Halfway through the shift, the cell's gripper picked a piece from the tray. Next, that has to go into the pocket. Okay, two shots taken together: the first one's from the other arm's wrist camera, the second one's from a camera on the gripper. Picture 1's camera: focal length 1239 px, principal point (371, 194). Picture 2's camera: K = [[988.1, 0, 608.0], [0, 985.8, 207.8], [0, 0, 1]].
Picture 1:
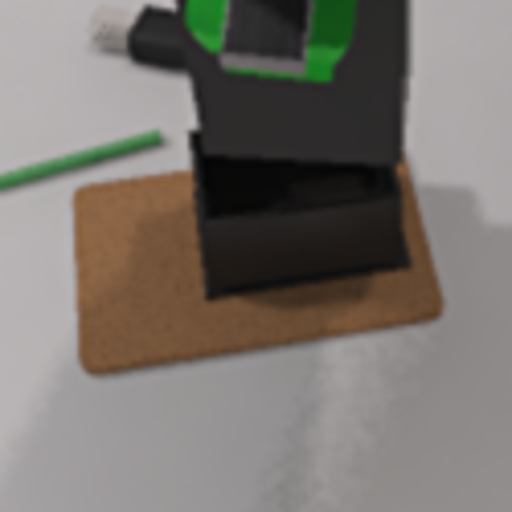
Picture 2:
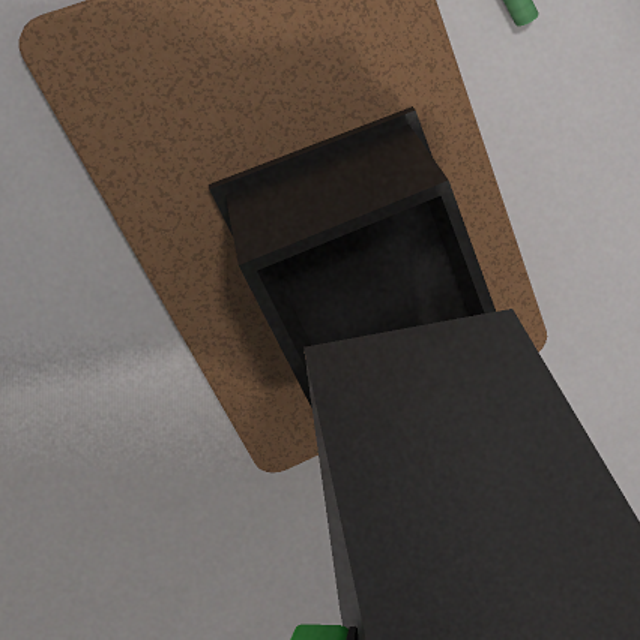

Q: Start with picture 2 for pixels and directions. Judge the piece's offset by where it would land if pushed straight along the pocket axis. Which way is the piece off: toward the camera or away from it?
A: Away from the camera, 5.1 mm.
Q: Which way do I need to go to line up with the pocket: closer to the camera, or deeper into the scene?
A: Closer to the camera.
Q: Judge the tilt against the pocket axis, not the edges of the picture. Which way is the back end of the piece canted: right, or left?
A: It's canted left.
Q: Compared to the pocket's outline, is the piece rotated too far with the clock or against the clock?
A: with
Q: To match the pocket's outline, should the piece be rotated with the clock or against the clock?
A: against
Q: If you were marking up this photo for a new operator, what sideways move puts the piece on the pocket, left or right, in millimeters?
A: Right, 3.7 mm
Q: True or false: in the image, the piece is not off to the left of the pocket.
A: False
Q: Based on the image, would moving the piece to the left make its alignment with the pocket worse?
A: Yes
